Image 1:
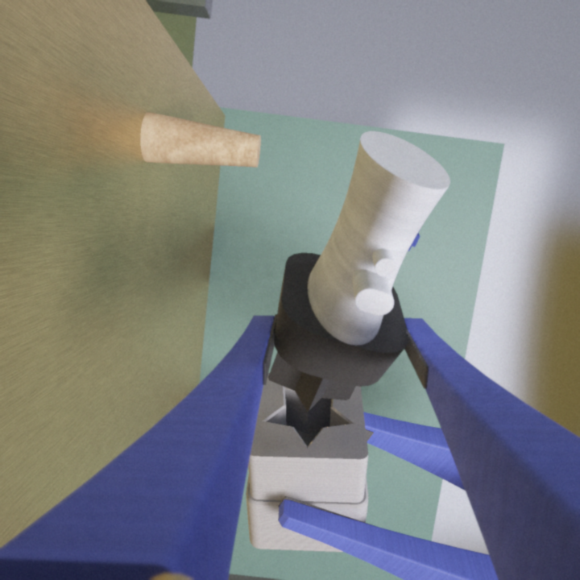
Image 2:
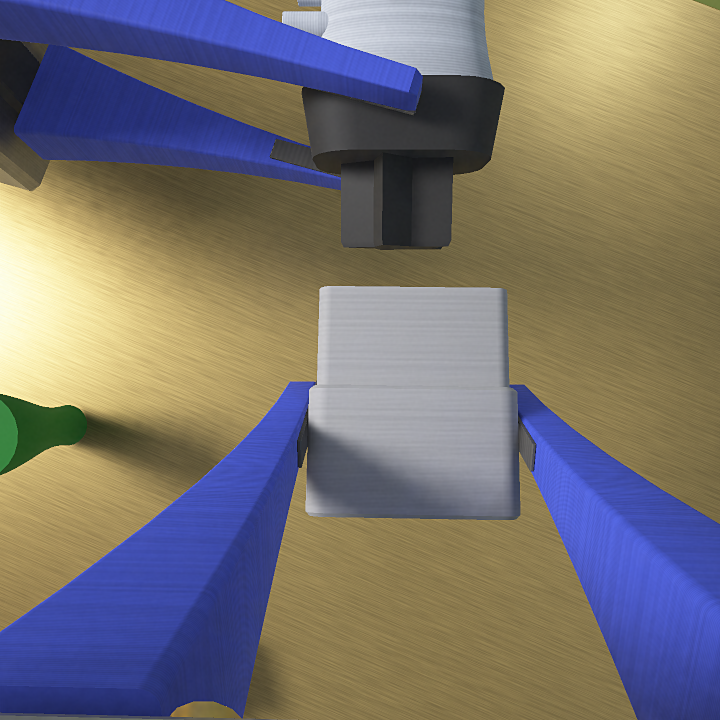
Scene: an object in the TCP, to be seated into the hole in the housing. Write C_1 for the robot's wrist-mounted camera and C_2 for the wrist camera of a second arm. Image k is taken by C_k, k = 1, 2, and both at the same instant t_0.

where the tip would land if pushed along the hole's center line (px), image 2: (399, 309)
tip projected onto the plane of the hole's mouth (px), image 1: (307, 416)
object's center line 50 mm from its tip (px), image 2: (402, 21)
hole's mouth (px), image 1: (308, 411)

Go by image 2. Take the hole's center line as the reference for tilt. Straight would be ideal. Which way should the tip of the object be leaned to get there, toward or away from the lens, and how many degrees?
Toward the lens, 17.2°

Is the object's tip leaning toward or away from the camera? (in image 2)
It's leaning away from the camera.

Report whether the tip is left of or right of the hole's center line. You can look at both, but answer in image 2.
left

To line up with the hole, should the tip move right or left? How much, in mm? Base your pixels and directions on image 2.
right, 2 mm
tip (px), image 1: (308, 381)
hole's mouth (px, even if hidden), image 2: (408, 309)

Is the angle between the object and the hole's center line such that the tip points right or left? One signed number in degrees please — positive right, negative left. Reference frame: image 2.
-0.5
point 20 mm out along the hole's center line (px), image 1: (308, 364)
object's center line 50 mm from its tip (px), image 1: (366, 244)
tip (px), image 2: (399, 247)
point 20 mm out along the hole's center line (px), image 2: (408, 227)

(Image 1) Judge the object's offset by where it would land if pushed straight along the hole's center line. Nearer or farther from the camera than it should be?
nearer

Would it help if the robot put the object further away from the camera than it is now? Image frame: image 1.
Yes
